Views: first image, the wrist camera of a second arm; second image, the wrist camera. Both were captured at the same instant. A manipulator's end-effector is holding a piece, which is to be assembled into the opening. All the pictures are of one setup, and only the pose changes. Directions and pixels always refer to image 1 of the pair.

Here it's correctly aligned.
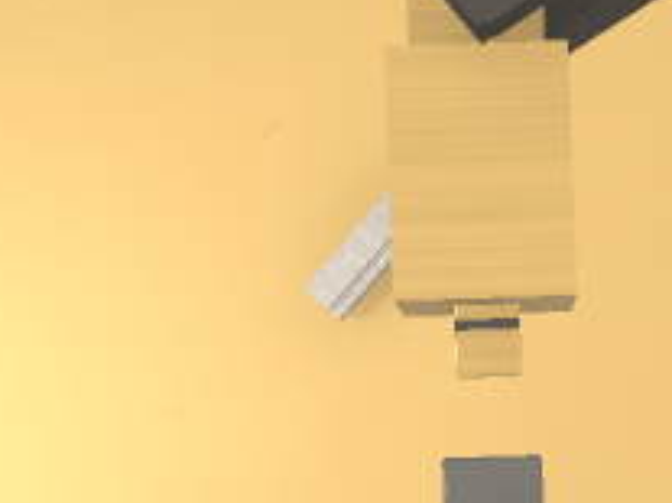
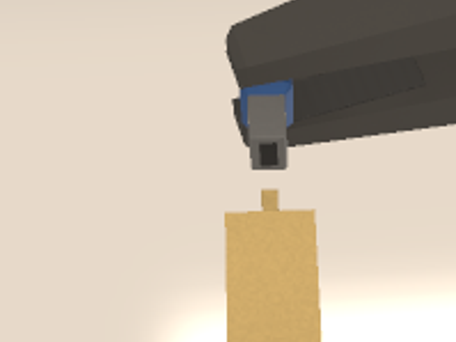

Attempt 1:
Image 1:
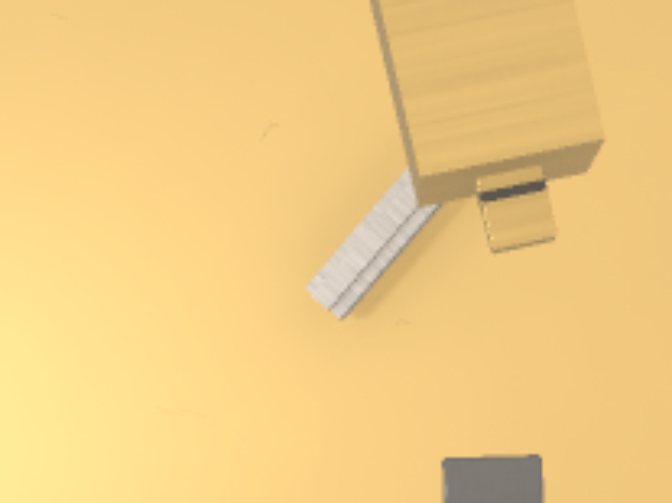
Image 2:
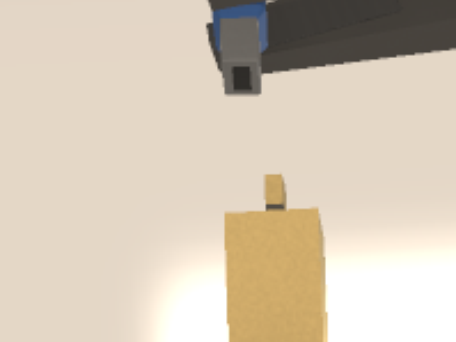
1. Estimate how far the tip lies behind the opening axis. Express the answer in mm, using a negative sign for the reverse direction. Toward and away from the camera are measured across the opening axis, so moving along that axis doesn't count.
-5.5

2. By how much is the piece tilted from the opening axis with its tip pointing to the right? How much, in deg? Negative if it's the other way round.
11.0

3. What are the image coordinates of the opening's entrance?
(492, 456)

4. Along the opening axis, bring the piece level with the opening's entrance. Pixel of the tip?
(532, 454)

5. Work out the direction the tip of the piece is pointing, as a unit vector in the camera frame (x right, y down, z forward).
[0.23, 0.97, 0.02]

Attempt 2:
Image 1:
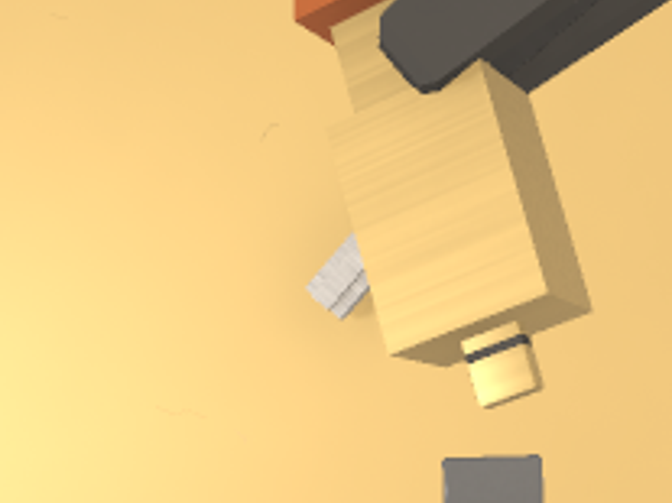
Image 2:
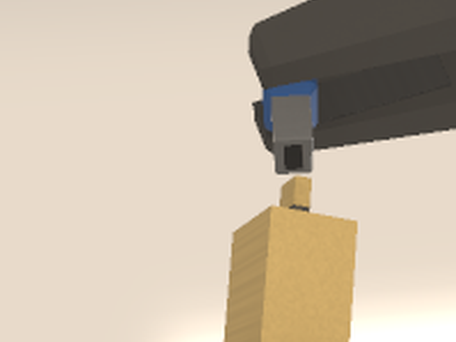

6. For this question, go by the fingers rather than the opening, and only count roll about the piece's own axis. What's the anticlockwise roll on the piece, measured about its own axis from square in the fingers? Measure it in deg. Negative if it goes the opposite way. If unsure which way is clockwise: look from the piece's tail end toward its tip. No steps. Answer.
-21.3

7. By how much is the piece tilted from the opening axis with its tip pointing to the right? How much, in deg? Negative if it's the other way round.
13.7

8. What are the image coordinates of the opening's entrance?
(492, 456)

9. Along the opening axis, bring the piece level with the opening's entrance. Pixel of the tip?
(514, 455)

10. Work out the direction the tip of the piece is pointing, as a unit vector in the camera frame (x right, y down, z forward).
[0.28, 0.96, -0.11]
